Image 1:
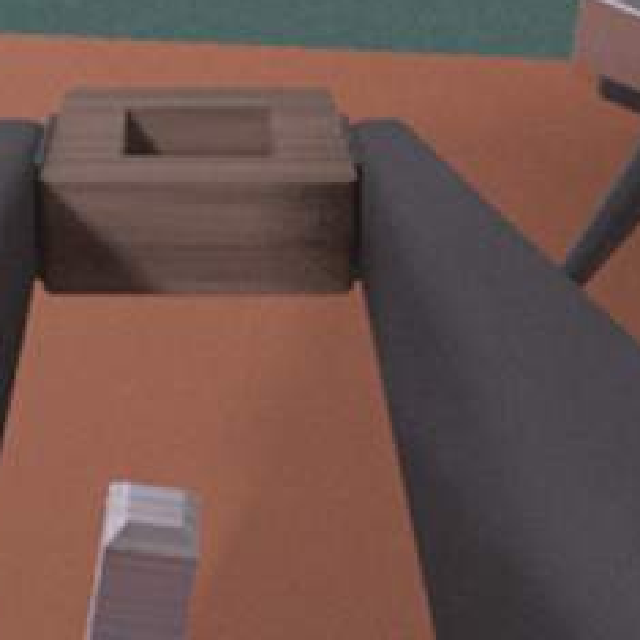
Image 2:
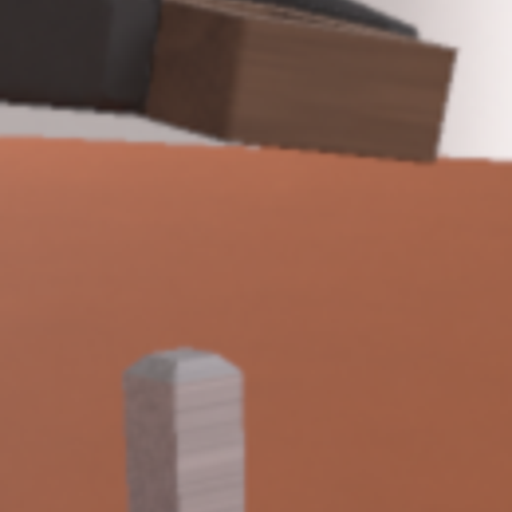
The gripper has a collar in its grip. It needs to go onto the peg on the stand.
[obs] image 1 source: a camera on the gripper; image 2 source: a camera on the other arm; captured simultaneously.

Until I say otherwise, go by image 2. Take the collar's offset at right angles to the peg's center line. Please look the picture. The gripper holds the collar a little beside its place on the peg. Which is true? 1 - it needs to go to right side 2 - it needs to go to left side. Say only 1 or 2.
2
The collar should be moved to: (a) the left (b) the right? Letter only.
a
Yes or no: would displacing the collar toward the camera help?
No
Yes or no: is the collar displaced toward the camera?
Yes
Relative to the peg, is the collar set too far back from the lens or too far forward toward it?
Too far forward toward the lens, 9.7 mm.
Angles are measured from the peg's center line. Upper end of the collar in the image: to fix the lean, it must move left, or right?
left
